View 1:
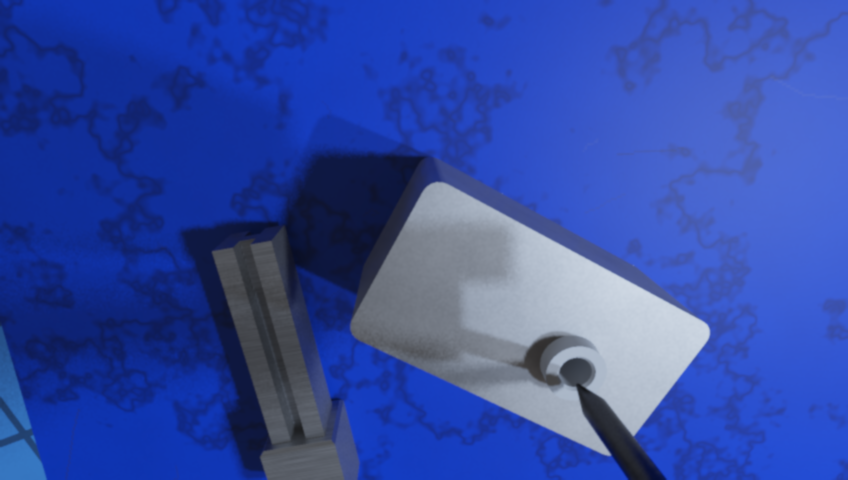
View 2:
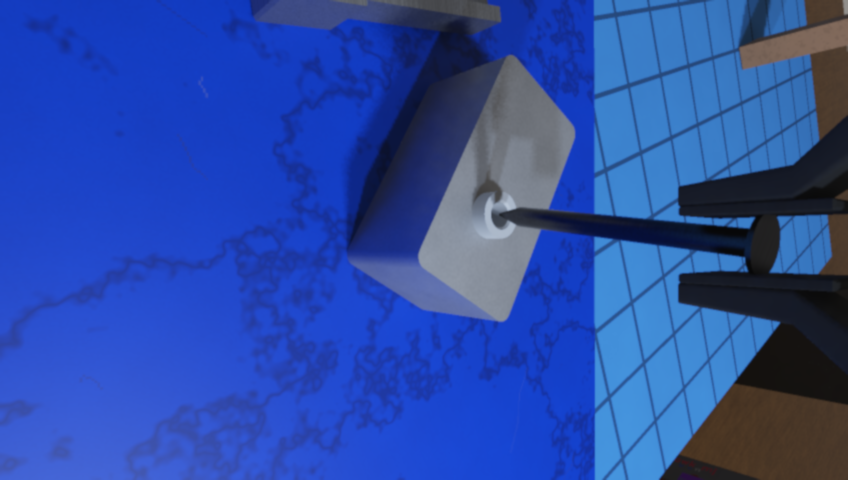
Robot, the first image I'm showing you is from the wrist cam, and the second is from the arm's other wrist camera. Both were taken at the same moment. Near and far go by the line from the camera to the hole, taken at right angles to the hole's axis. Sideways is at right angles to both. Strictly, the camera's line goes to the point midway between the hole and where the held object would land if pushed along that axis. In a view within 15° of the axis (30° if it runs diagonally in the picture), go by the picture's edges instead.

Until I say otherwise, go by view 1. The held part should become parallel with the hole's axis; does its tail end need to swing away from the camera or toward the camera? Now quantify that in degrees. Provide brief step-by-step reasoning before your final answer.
If it were straight, the held part would be seen about 36° from end-on
It's seen about 43° from end-on
Its tail end leans 43 - 36 = 7° away from the camera, so its tip points toward the camera
Final answer: toward, 7 degrees

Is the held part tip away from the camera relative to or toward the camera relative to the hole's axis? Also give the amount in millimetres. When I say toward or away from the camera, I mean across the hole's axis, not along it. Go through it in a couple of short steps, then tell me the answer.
View 1: tip at [577, 384], hole at [576, 373]
View 2: tip at [500, 214], hole at [501, 214]
Let g be the gap along the axis, d the offset away from view 1's camera, and s the offset to the right in view 1
s ≈ -1.0 mm
In view 1 it looks 2.2 mm out along the axis: 0.58 g + 0.81 d + 0.01 s = 2.2
In view 2 it looks -0.4 mm out along the axis: 0.74 g - 0.62 d + 0.28 s = -0.4
Solving: g = 1.3 mm, d = 1.8 mm
Final answer: away, 1.8 mm

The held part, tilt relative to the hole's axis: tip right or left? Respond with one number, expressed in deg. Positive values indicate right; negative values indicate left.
-5

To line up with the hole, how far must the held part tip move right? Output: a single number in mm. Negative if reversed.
1.0
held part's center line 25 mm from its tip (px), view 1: [635, 463]
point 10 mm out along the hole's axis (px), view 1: [590, 399]
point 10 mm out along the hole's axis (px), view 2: [527, 213]
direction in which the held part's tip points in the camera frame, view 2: [-0.58, -0.13, 0.80]
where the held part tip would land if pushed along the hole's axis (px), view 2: [496, 214]
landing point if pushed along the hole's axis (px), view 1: [575, 381]
